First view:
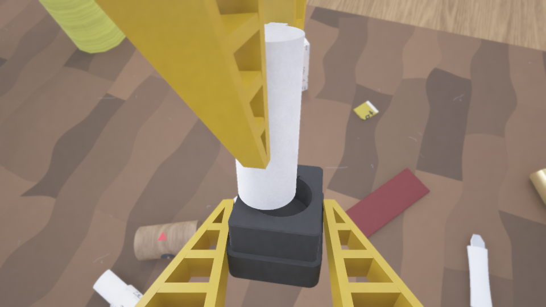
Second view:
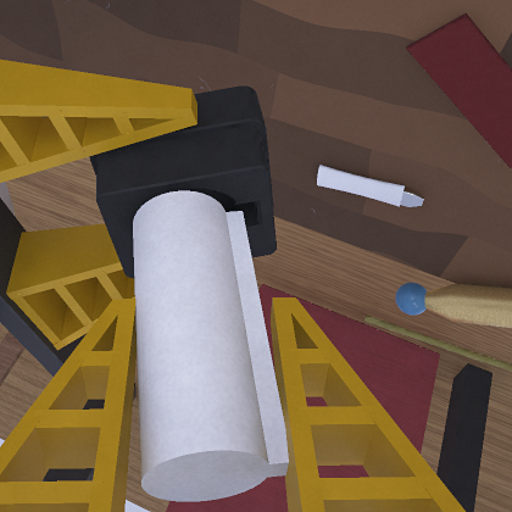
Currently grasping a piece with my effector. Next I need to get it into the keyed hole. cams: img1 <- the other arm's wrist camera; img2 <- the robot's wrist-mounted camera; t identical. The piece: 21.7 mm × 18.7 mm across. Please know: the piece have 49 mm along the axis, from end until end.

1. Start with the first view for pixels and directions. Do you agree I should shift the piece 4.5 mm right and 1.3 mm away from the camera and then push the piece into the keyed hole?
No. Turn the piece 8° counterclockwise, as seen from its tail end. Then make that move, and guide it straight in.
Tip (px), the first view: x=267, y=189
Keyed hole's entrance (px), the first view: x=280, y=191
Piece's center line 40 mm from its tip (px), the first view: x=265, y=69
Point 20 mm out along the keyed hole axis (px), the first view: x=281, y=141
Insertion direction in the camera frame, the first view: [-0.02, 0.83, 0.56]
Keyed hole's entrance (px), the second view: x=192, y=227
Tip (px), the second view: x=180, y=223
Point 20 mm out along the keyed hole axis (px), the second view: x=202, y=309
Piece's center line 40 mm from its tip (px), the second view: x=200, y=418
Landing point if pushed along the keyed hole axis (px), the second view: x=179, y=215
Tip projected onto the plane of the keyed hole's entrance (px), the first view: x=267, y=194
